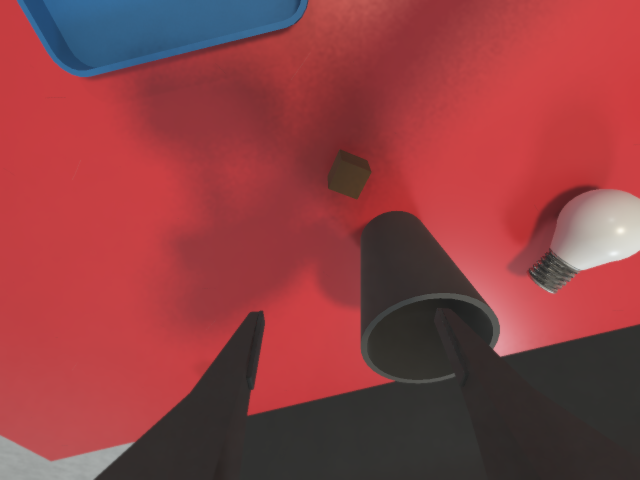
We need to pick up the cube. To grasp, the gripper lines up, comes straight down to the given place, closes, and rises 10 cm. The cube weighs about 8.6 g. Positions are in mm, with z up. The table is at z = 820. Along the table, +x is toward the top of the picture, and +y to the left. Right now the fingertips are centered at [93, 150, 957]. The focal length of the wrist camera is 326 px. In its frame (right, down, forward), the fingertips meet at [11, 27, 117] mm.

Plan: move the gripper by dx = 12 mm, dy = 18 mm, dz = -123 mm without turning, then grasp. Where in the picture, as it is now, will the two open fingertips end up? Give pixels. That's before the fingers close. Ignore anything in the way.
[259, 160] and [353, 159]

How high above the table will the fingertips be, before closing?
14 mm

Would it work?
No

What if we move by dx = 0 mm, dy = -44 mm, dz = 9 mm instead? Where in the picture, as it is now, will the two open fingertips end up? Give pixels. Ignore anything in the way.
[392, 336] and [574, 333]

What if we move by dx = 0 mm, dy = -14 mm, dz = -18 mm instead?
[305, 281] and [455, 279]

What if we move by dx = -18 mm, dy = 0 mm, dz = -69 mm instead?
[283, 246] and [391, 245]

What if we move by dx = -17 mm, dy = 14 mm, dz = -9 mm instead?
[235, 329] and [385, 327]

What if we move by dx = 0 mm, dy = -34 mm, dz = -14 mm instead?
[354, 290] and [509, 288]

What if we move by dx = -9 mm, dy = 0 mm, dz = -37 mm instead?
[276, 269] and [407, 267]

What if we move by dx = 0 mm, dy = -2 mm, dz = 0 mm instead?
[270, 316] and [440, 313]

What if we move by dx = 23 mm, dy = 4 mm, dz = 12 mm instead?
[237, 291] and [450, 287]
